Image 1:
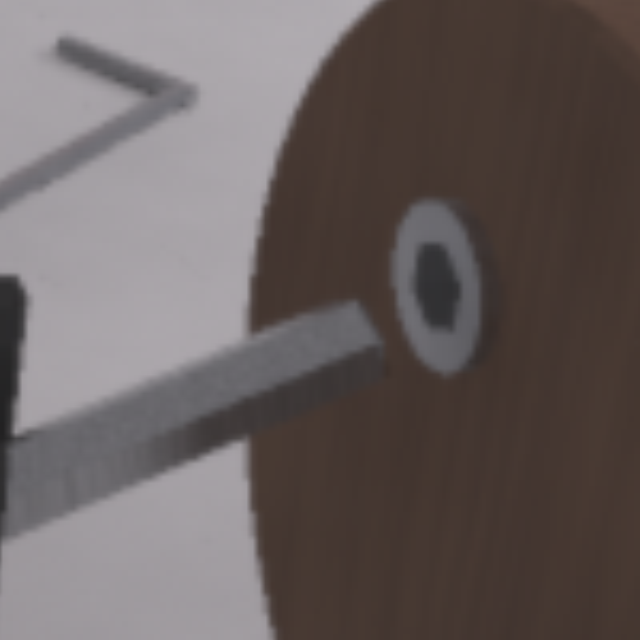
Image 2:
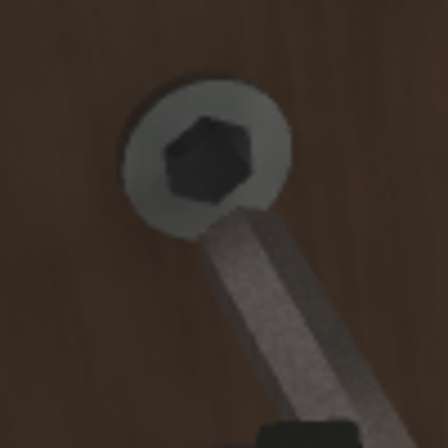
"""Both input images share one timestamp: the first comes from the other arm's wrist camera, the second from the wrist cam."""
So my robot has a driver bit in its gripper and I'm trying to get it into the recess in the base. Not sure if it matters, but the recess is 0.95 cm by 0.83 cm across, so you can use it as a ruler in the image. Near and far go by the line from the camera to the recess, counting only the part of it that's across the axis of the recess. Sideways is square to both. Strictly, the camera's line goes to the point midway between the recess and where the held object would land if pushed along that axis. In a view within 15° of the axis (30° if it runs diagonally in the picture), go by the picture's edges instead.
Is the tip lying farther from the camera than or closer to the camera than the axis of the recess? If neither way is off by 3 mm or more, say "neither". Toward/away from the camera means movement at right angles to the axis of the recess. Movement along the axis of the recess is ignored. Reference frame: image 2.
farther
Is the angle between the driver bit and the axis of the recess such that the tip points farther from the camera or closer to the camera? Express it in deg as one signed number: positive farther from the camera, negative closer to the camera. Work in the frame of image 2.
-16
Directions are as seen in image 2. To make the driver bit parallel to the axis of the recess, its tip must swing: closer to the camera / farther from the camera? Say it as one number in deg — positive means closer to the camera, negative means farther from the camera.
-16
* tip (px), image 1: (367, 336)
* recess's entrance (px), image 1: (436, 286)
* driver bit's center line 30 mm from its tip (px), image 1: (79, 458)
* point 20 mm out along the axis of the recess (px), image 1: (244, 309)
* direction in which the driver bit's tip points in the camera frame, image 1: [0.90, -0.34, 0.26]
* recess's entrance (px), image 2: (209, 161)
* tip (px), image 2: (236, 236)
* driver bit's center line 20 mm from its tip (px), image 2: (324, 391)
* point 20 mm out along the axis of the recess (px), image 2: (283, 259)
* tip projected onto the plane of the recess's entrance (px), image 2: (213, 205)
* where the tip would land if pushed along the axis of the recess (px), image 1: (427, 329)
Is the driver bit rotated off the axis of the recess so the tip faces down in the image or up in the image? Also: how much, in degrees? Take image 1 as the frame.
up, 15°
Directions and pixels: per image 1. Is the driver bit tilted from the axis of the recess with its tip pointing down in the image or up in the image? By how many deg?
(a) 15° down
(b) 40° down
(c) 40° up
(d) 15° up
d
